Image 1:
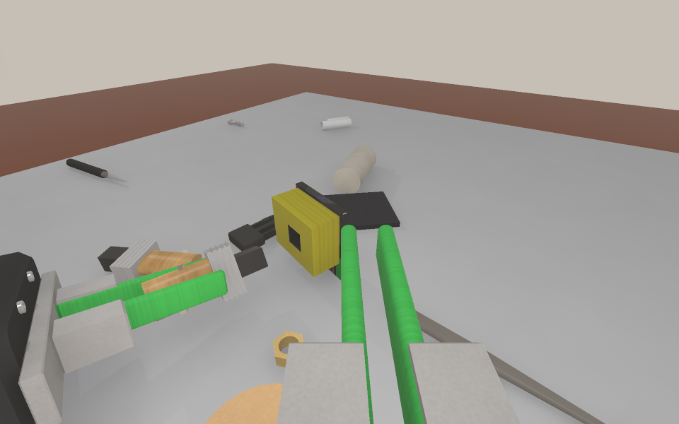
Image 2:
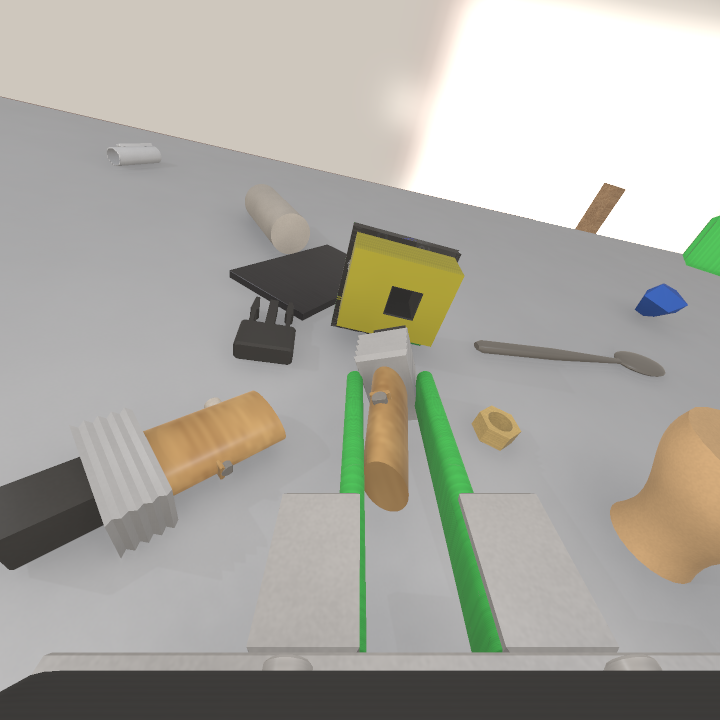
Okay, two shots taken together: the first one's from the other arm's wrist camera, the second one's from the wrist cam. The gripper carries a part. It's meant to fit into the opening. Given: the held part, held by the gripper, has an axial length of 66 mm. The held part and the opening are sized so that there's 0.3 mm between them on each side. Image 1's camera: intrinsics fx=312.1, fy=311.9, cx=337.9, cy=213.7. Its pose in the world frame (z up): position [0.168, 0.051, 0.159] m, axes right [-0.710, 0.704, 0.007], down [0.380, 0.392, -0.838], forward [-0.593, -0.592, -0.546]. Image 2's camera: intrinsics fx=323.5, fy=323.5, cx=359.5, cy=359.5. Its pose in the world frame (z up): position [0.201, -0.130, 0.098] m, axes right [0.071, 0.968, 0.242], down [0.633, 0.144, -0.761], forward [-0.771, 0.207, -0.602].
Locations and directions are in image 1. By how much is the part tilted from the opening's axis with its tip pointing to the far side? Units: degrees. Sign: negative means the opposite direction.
-4.0
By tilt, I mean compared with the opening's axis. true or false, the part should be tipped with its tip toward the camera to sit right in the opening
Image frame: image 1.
false
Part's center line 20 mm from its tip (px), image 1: (231, 268)
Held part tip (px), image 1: (262, 255)
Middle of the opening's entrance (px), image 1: (294, 238)
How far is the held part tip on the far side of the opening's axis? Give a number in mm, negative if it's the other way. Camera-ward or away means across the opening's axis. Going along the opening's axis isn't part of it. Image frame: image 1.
7
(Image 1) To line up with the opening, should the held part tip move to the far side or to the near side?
Near side
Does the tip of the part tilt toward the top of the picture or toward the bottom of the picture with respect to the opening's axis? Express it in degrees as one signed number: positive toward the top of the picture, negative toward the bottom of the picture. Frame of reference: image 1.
-1.7
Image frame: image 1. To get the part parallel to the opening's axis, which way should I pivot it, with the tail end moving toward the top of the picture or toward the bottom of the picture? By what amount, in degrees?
Down, 1.7°
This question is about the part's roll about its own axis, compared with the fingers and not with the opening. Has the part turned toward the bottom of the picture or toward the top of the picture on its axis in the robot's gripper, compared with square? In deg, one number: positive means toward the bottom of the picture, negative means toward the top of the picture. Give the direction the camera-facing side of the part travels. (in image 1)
-14.9
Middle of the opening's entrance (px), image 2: (402, 304)
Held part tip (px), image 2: (392, 340)
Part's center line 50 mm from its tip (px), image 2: (387, 438)
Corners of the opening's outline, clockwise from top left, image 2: (393, 287), (421, 294), (411, 319), (384, 313)
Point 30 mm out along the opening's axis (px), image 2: (408, 341)
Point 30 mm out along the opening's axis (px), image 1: (252, 256)
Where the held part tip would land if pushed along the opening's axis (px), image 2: (390, 313)
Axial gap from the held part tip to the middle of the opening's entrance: 22 mm
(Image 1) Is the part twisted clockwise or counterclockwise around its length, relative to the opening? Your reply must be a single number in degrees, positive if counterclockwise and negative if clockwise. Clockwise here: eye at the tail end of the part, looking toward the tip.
29.0
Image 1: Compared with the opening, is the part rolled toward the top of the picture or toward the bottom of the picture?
Up
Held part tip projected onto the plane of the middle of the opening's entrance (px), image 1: (291, 242)
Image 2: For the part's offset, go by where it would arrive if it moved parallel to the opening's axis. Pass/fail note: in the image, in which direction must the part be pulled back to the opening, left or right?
Right
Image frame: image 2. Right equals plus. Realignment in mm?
6 mm
